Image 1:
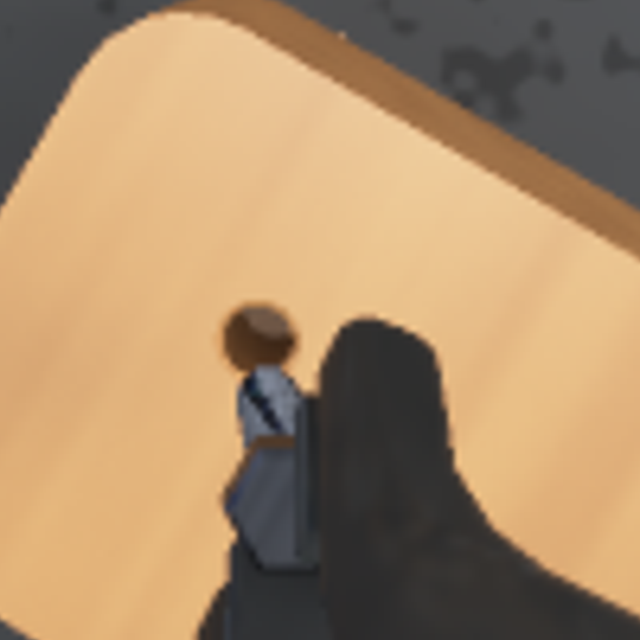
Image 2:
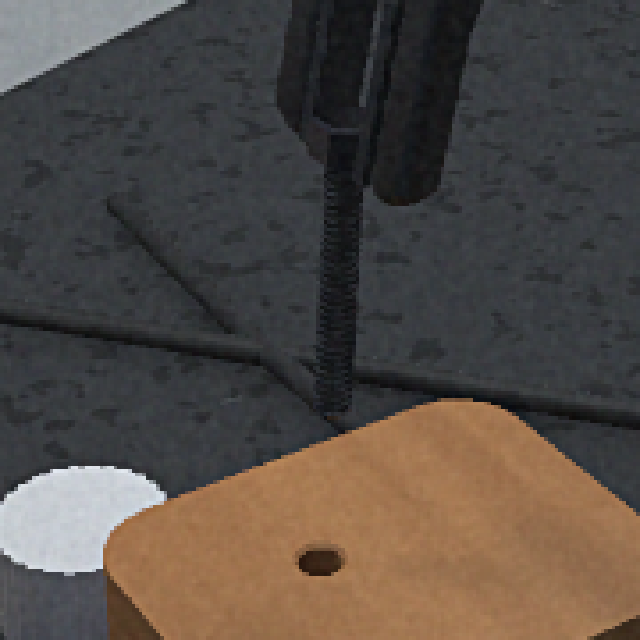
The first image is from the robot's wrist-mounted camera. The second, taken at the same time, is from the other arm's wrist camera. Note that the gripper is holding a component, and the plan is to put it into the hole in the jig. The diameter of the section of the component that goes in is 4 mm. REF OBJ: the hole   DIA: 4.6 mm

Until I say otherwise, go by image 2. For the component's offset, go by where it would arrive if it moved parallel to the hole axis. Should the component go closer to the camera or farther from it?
Closer

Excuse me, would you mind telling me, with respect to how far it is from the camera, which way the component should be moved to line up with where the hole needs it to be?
Nearer the camera

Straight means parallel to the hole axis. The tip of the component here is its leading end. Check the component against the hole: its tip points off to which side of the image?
Left

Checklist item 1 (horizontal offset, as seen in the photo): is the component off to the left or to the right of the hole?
Right

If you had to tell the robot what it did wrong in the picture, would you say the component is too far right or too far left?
I'd say it's too far right.

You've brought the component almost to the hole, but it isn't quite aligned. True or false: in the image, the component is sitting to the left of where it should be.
False

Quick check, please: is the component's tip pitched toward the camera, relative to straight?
Yes

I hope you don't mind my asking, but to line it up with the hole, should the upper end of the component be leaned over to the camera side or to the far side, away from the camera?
Camera side
